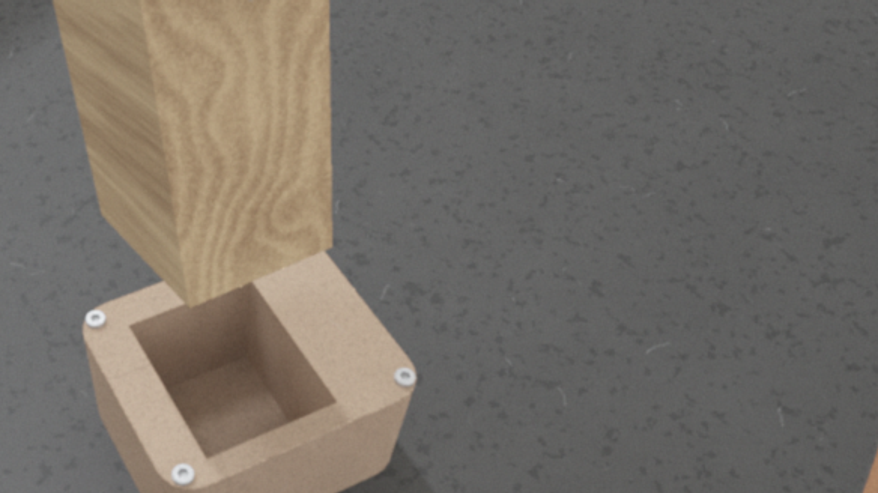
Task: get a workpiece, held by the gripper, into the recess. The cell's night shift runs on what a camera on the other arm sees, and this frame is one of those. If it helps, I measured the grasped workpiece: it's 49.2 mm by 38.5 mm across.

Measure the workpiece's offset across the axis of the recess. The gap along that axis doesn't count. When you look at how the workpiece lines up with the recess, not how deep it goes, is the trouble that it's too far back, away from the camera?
Yes
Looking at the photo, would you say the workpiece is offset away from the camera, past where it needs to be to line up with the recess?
Yes
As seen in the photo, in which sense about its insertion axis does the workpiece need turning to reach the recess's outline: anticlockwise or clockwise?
clockwise
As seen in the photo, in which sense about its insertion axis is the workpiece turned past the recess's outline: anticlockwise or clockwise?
anticlockwise
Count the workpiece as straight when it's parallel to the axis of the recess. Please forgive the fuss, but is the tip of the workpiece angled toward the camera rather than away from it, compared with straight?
Yes
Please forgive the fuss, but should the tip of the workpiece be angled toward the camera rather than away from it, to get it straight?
No
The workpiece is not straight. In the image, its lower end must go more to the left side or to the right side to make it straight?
left
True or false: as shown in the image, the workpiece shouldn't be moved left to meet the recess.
True
